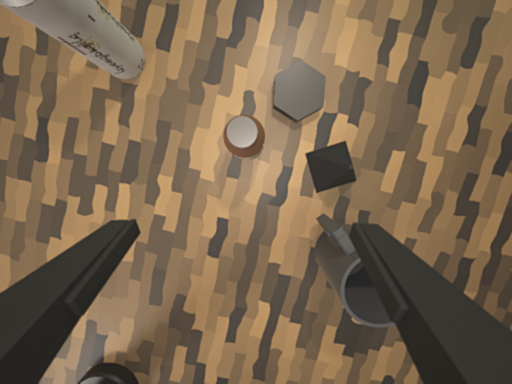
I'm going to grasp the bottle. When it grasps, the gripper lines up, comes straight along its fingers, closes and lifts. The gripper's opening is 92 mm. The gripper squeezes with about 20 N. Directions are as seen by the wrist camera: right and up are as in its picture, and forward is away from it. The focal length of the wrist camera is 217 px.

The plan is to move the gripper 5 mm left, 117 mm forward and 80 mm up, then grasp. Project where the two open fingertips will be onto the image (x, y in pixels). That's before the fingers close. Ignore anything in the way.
(197, 125) and (292, 125)

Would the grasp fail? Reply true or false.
false
